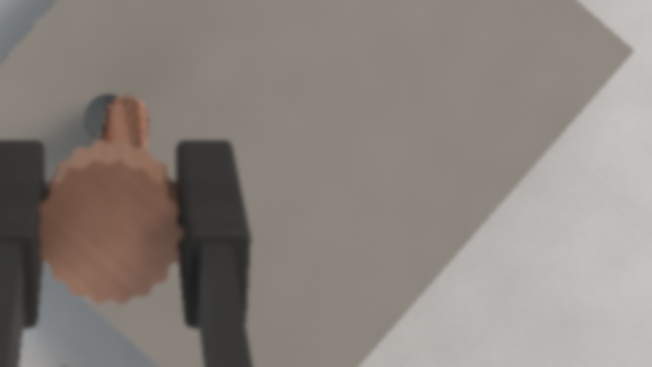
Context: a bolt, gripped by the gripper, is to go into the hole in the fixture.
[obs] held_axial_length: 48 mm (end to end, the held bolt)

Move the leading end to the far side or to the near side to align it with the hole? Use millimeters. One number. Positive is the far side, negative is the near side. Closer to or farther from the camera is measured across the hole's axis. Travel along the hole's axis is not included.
+2
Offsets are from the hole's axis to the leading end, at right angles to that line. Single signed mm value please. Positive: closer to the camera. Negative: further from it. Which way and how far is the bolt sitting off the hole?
2
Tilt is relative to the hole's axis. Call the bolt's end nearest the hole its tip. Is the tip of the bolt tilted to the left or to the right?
The tip is tilted to the right.
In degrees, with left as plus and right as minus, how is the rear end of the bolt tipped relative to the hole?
+4°
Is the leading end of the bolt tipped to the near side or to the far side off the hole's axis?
near side
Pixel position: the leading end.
(127, 116)
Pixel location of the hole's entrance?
(108, 118)
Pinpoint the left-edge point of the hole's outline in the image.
(83, 119)
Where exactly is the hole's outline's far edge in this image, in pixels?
(109, 142)
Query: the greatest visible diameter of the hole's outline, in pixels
49 px
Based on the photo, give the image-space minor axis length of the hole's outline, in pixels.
48 px
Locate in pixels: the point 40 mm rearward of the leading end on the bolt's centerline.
(112, 207)
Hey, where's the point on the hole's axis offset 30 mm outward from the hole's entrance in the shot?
(108, 173)
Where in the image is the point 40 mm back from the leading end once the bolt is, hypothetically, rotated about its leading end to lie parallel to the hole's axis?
(133, 198)
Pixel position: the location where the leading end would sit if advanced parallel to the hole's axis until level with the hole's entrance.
(126, 107)
